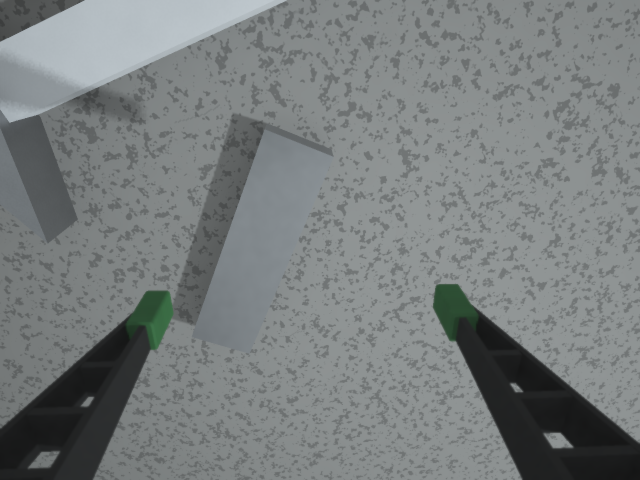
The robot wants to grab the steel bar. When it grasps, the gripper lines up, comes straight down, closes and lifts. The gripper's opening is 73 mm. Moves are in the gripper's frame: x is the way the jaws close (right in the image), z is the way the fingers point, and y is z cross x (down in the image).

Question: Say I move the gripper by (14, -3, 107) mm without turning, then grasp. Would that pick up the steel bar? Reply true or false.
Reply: false

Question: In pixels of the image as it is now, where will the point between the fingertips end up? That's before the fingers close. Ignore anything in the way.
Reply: (330, 178)

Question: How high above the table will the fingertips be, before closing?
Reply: 3 mm
